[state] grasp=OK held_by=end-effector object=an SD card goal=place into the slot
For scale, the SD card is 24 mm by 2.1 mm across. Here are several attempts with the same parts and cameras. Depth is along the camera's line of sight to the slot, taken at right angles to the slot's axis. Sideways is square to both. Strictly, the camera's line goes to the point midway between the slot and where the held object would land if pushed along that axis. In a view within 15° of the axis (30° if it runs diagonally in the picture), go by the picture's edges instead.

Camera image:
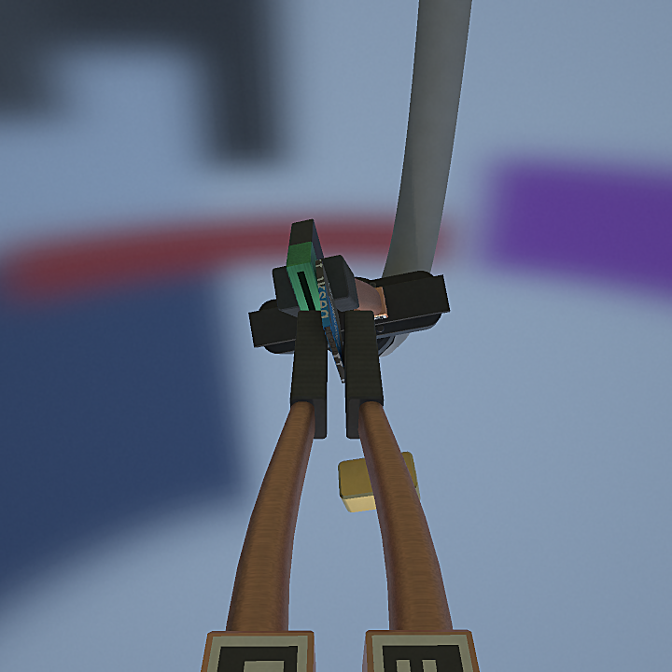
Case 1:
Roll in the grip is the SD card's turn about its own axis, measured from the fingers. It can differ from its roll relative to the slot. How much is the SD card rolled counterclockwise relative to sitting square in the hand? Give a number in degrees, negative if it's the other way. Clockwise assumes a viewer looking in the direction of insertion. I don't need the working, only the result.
13
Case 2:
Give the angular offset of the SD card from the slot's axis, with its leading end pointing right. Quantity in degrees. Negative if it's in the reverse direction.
-5
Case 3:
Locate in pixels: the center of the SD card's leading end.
(327, 288)

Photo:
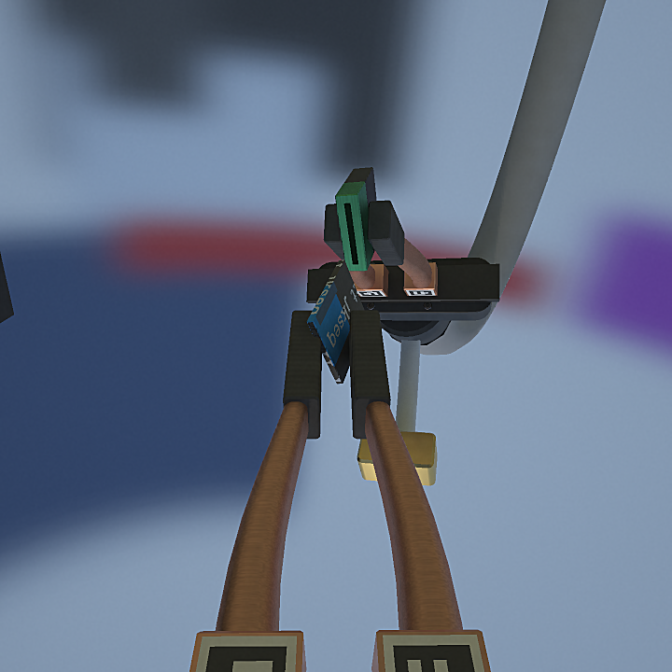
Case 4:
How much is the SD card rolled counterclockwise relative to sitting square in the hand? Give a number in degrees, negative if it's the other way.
21
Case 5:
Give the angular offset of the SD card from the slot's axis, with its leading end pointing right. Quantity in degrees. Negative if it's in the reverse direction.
1
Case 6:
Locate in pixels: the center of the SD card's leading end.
(354, 290)

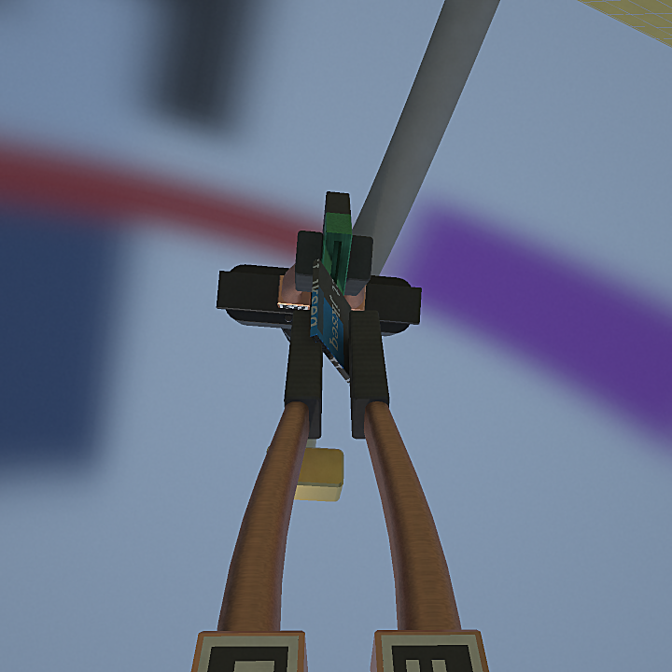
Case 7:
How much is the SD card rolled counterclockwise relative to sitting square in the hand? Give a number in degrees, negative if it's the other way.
26
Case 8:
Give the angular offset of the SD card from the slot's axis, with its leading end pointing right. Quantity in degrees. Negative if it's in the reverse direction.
0
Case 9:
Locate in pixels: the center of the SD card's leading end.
(333, 285)

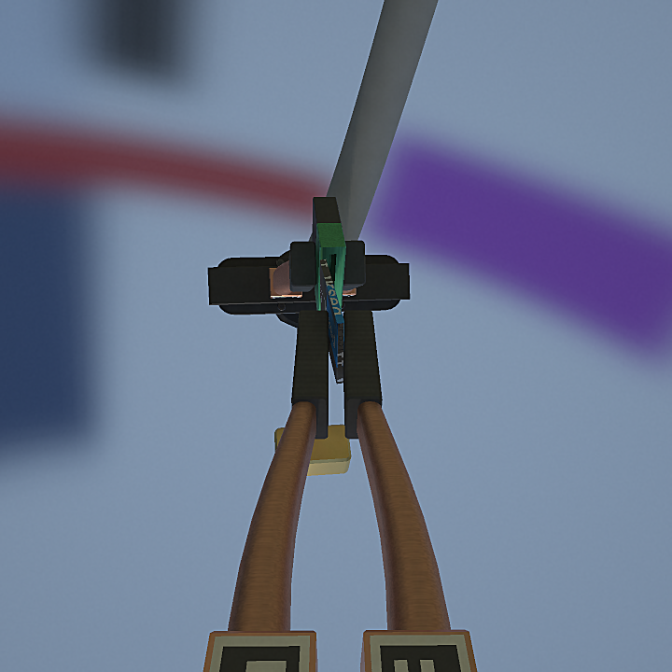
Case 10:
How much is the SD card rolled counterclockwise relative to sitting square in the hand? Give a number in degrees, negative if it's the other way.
0
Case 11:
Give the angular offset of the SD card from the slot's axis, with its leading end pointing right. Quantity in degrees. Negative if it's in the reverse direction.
-4
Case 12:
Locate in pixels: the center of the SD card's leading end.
(323, 289)

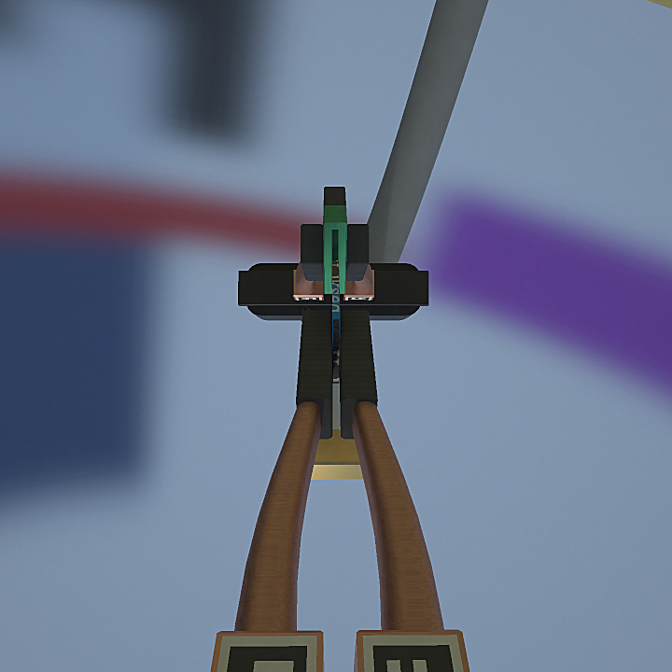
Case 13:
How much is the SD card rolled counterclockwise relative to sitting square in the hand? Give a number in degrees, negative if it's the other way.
0
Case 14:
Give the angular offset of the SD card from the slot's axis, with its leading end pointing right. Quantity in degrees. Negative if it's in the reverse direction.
0
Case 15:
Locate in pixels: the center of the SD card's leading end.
(335, 291)

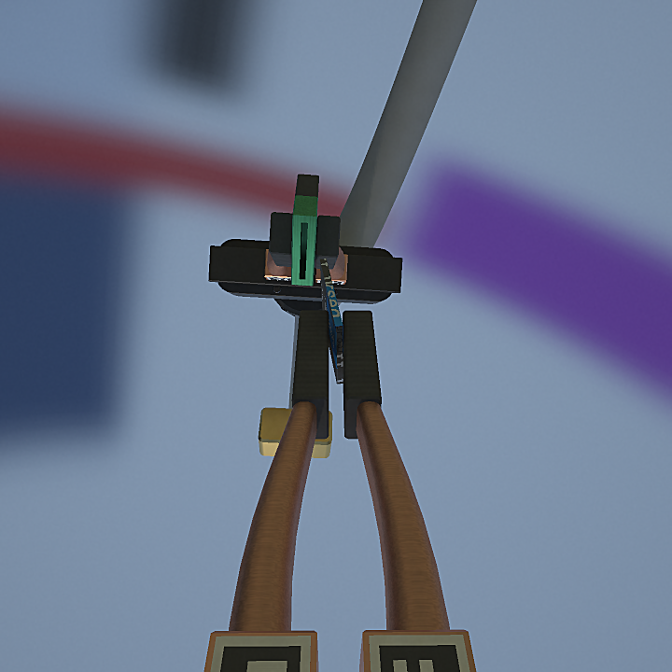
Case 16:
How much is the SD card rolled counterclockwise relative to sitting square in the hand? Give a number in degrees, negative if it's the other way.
1
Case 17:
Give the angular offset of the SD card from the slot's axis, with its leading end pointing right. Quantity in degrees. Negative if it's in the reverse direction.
-9
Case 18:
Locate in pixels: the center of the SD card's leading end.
(324, 288)

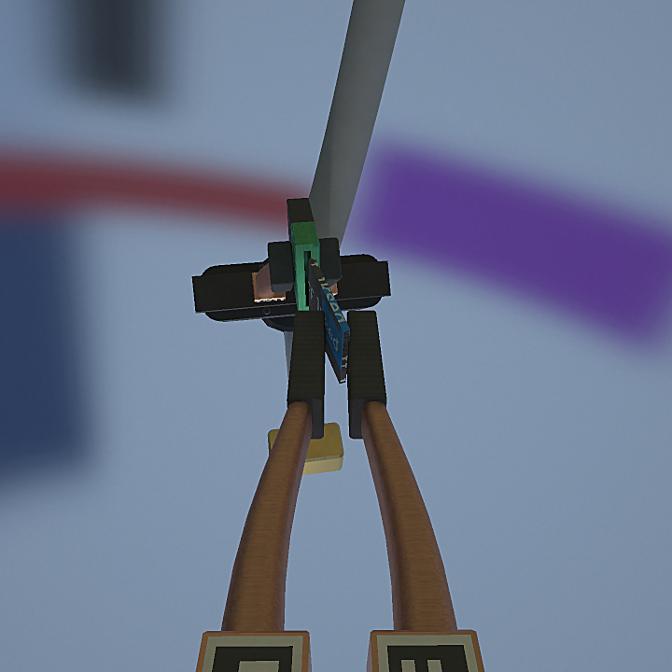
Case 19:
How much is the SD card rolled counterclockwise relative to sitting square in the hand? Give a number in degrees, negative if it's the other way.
-2
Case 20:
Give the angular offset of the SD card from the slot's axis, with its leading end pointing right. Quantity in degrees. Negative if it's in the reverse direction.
-10
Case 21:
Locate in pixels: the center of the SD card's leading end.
(311, 286)

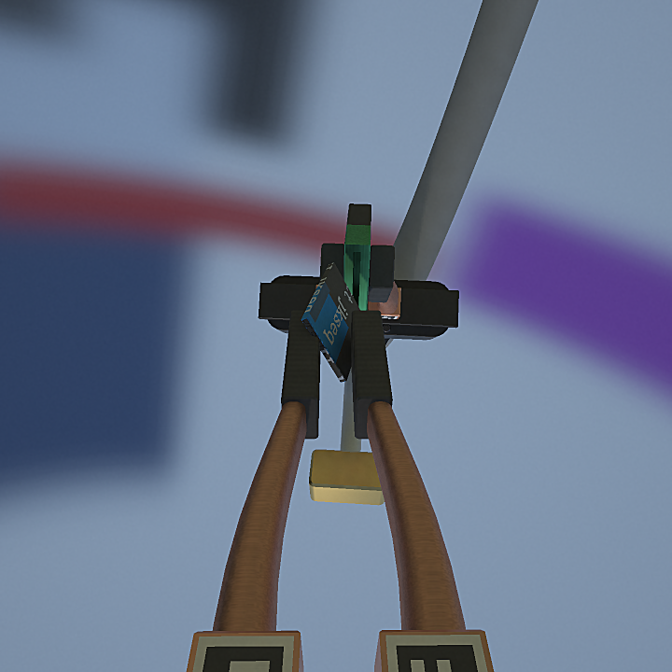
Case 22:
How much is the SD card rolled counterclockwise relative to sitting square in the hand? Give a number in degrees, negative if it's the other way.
28
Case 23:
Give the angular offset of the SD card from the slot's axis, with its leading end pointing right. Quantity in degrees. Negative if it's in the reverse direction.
9
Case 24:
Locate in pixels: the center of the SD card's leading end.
(348, 292)
